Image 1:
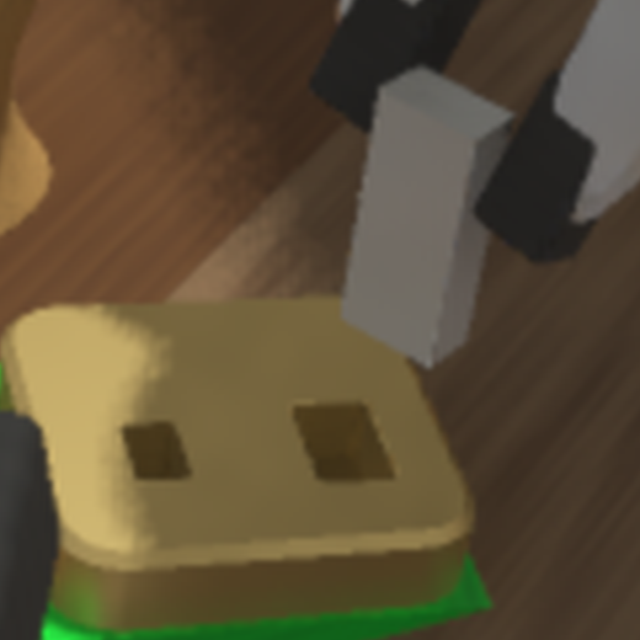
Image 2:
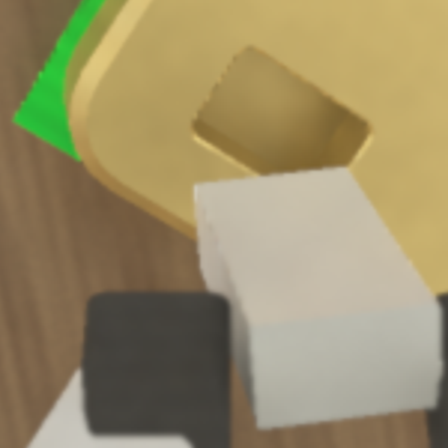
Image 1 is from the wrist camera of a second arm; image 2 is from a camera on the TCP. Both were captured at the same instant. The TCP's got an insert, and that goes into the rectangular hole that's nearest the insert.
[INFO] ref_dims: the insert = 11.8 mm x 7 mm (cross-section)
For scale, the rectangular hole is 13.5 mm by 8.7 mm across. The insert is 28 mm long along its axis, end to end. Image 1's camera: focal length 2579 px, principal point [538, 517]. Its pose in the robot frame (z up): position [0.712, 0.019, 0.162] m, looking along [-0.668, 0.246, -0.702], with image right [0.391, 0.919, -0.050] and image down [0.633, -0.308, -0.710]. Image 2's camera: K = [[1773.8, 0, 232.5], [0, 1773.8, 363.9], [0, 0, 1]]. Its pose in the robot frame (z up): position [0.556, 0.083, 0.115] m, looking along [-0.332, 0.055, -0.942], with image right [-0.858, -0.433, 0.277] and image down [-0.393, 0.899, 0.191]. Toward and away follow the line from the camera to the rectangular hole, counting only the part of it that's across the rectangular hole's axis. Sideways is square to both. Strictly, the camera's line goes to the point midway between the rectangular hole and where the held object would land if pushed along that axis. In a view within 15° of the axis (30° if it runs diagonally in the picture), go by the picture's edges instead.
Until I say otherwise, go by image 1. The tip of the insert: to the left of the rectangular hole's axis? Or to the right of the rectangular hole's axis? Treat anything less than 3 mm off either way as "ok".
Right
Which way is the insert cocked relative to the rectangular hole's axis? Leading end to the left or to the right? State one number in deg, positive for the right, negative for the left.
0
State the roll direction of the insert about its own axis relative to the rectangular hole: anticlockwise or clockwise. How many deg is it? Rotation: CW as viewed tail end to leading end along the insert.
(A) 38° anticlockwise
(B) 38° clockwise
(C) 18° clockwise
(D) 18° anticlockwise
A
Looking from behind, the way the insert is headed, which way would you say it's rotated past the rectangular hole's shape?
Counterclockwise.
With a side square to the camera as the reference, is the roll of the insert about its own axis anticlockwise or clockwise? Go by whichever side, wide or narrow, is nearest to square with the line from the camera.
Clockwise
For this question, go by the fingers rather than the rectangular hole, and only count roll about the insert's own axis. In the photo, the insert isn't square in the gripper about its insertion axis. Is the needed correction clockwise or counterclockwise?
Clockwise
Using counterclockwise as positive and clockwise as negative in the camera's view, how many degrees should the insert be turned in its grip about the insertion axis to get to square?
-4°
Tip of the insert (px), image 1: [402, 328]
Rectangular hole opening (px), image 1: [343, 439]
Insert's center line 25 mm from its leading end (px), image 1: [442, 127]
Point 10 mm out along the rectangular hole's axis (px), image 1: [356, 367]
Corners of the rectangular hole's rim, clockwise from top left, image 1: [289, 403], [365, 399], [398, 477], [320, 482]
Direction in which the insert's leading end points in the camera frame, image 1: [-0.19, 0.75, 0.63]
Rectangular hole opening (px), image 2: [282, 130]
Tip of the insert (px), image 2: [274, 219]
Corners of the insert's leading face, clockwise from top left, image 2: [193, 184], [348, 166], [352, 253], [200, 271]
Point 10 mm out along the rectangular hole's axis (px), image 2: [304, 165]
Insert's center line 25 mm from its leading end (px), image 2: [338, 348]
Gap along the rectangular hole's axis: 16.2 mm
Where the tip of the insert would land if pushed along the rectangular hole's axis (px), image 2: [242, 156]
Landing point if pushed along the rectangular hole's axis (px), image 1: [379, 447]
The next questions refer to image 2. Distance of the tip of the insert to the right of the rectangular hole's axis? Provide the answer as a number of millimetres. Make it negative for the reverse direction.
-4.0
